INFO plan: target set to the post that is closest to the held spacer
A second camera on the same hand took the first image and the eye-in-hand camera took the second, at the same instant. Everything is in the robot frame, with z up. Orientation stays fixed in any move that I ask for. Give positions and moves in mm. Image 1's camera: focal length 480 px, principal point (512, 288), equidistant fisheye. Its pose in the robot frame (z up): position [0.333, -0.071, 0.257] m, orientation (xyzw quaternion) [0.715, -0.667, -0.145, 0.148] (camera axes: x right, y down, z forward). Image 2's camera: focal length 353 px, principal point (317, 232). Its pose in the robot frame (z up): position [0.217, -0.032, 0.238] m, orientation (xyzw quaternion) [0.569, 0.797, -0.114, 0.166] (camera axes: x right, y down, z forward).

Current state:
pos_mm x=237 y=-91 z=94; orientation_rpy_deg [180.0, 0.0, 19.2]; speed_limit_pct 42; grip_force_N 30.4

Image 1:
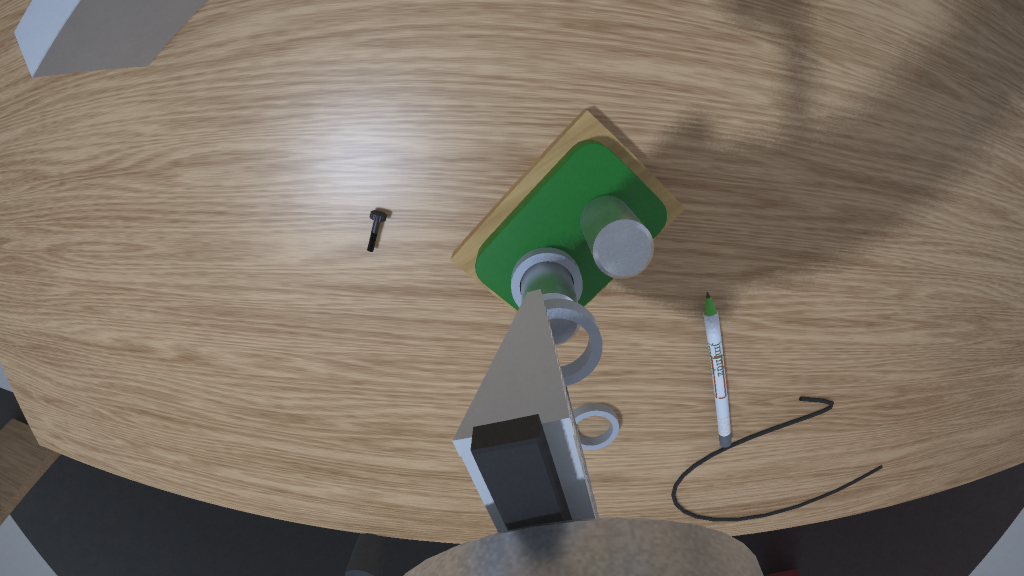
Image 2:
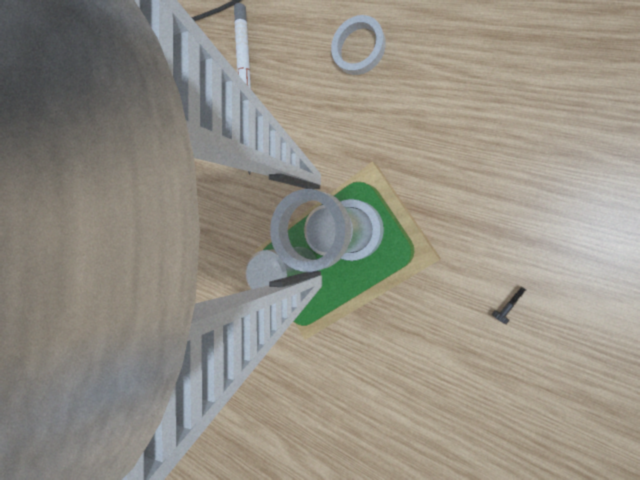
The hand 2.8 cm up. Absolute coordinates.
x=237 y=-91 z=122
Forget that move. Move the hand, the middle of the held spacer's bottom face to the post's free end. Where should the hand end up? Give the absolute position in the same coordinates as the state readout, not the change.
x=237 y=-91 z=80
